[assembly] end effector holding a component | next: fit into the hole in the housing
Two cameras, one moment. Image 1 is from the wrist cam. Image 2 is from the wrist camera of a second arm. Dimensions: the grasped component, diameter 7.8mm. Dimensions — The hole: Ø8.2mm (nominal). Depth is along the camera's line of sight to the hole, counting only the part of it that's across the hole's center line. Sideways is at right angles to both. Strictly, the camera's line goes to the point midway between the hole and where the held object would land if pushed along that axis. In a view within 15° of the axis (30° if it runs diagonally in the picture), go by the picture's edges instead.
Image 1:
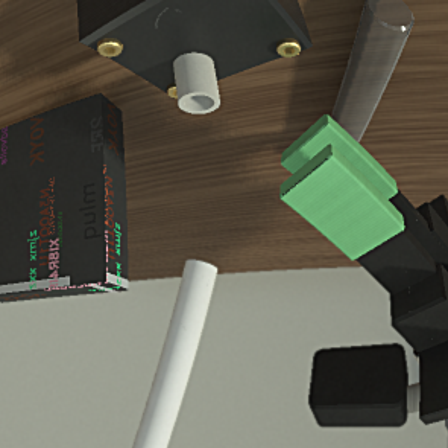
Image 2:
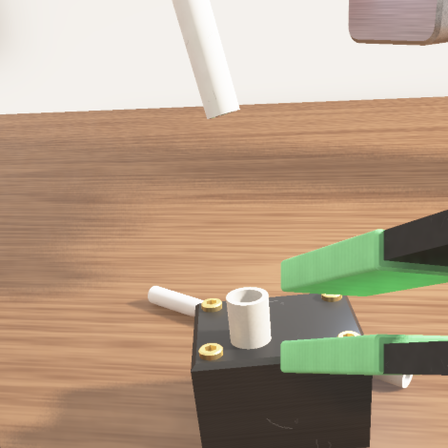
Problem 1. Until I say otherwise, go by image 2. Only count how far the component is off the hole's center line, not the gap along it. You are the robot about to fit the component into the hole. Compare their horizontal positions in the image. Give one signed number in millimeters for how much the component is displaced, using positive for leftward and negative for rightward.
+2 mm
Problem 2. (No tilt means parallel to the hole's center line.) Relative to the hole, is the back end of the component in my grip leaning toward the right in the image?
No
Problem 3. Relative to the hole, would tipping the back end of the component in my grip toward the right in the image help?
Yes
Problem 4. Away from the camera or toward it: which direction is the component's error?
Away from the camera.
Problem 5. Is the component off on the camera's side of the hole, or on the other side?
the other side
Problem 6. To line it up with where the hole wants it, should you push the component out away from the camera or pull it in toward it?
Pull in
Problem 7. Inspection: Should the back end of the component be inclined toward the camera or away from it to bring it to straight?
The back end should be inclined 11° toward the camera.
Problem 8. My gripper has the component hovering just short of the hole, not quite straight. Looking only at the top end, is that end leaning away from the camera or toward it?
Away from the camera.
